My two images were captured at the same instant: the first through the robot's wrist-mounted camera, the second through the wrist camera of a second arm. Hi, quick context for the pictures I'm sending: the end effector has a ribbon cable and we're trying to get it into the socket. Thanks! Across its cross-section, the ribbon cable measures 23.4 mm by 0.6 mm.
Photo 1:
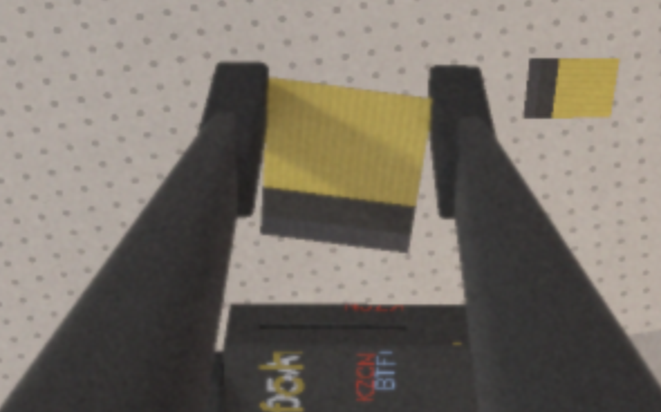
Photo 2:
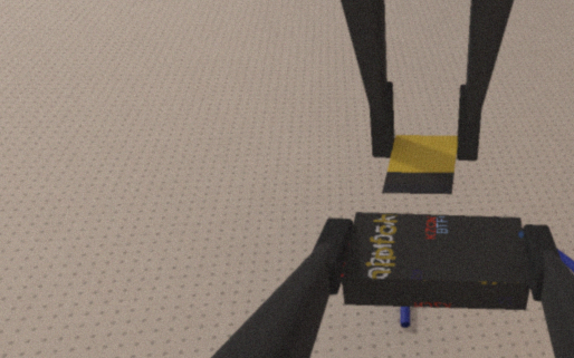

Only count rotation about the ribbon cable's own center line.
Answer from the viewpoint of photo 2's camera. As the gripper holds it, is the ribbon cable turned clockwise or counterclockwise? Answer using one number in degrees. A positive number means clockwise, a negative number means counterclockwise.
-6
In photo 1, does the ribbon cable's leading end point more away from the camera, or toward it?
away
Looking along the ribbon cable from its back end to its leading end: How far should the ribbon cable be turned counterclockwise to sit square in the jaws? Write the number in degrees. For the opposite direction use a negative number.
6
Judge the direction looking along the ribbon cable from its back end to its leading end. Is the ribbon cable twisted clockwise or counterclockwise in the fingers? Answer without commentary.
clockwise
